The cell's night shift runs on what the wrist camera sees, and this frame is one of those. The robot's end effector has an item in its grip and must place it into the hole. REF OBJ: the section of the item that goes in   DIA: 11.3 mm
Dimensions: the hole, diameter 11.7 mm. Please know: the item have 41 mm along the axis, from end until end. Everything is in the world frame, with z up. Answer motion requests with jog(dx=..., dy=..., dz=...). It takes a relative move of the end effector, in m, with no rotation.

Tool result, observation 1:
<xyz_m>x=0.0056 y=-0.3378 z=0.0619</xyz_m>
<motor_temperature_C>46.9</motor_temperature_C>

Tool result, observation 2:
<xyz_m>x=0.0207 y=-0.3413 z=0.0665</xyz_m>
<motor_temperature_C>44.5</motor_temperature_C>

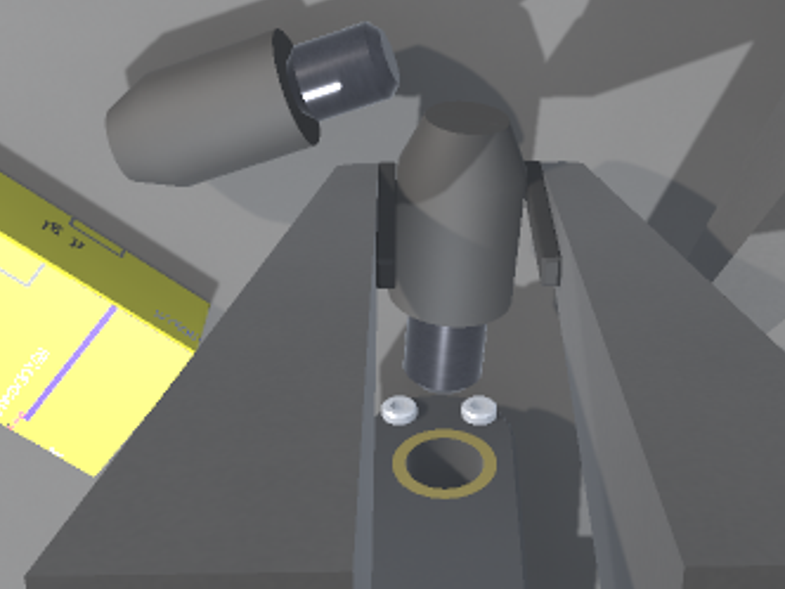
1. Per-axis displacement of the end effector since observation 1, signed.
x=0.0151 y=-0.0035 z=0.0046
